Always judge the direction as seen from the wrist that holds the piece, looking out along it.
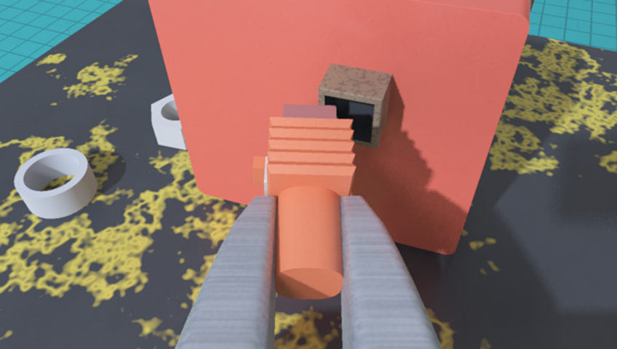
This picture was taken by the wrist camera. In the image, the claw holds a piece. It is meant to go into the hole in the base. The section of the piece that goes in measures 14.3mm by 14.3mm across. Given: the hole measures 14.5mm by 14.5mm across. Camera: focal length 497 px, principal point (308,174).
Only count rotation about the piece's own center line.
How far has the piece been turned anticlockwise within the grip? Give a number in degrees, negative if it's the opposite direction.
-3
